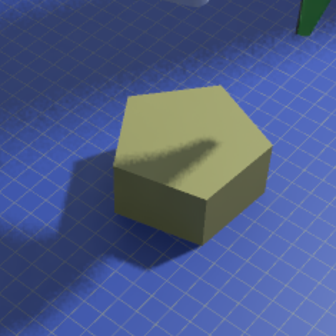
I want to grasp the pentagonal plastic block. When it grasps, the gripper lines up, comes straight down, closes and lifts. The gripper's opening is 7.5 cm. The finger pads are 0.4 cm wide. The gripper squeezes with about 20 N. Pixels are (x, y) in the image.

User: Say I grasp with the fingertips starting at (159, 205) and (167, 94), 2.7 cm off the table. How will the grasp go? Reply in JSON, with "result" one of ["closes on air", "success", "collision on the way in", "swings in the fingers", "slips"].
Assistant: {"result": "success"}
